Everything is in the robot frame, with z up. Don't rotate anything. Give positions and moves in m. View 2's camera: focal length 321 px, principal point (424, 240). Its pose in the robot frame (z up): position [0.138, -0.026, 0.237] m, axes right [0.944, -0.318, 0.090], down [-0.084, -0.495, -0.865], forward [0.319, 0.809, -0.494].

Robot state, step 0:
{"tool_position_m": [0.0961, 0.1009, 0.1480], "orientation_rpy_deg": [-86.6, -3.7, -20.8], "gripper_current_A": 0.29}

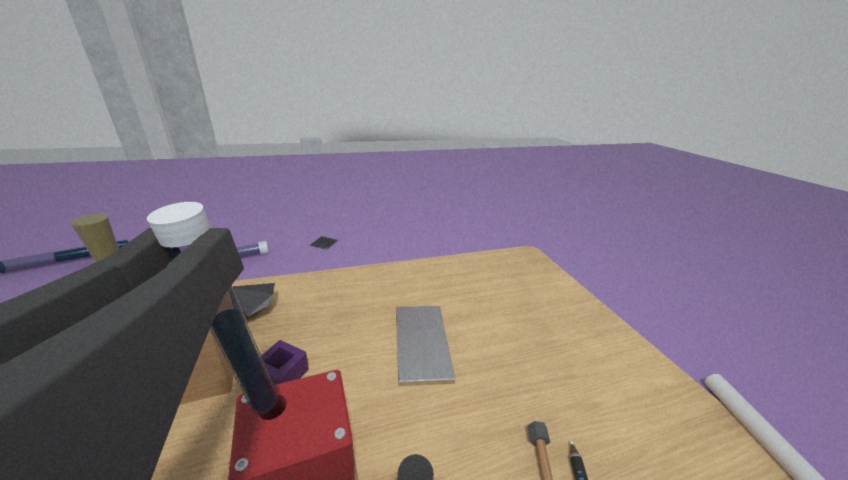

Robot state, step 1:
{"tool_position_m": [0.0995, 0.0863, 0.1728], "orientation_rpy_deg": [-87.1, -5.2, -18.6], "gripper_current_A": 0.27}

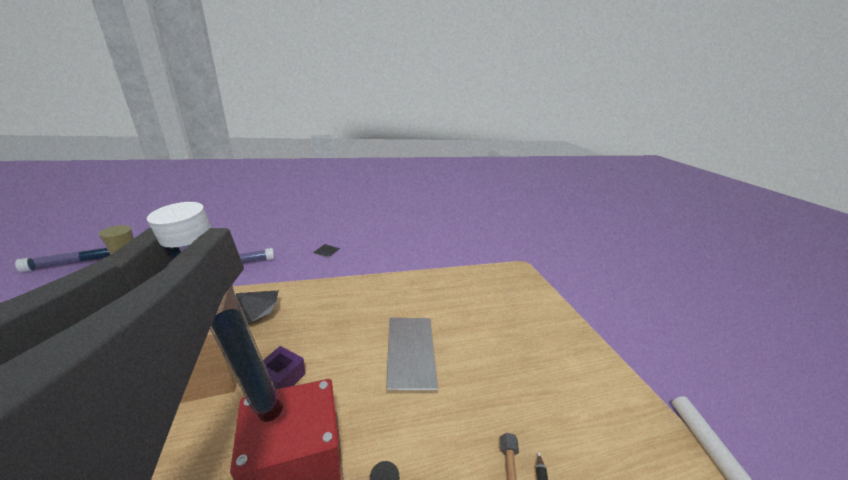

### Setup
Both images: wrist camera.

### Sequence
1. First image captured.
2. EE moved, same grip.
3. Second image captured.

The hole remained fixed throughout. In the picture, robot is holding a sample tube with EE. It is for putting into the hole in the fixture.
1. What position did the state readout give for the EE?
[0.0995, 0.0863, 0.1728]
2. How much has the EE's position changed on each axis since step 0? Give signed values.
[0.0034, -0.0146, 0.0248]
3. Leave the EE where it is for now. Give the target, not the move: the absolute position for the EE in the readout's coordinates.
[0.0995, 0.0863, 0.1728]
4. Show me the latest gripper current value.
0.27 A
